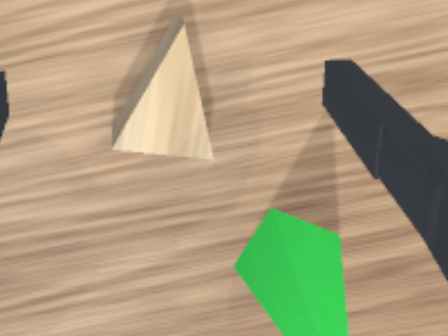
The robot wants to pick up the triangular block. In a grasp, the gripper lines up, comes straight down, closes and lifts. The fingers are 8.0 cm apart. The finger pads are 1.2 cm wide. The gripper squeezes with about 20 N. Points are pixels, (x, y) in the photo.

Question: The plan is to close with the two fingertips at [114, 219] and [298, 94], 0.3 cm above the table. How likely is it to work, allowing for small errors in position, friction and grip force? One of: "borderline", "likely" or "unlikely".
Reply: borderline
